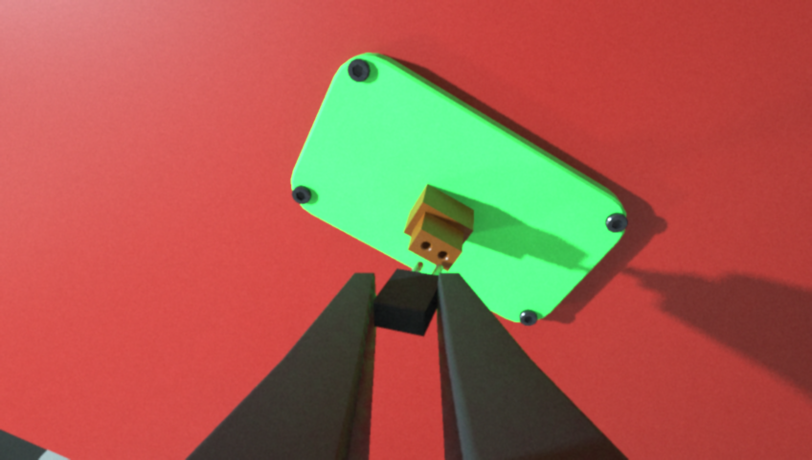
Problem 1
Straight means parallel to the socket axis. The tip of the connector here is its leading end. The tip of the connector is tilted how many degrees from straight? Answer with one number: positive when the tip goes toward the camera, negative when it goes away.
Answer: -5.7°
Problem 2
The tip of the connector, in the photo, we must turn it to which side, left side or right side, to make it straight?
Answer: left
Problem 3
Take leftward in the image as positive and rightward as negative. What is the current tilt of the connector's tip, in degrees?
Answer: -9.9°
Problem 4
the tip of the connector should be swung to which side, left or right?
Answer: left
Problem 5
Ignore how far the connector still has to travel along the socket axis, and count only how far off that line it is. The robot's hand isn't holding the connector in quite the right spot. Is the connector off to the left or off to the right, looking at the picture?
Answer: It's off to the left.
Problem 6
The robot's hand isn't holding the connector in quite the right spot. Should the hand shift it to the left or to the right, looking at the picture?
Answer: It should shift it to the right.
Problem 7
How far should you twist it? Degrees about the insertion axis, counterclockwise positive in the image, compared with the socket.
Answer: -28.1
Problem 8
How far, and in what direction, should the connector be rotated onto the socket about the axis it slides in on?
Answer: 28.1 degrees clockwise
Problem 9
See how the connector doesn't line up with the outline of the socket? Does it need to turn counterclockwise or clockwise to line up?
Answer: clockwise
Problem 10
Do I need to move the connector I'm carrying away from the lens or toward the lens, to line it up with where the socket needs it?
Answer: I need to move it toward the lens.
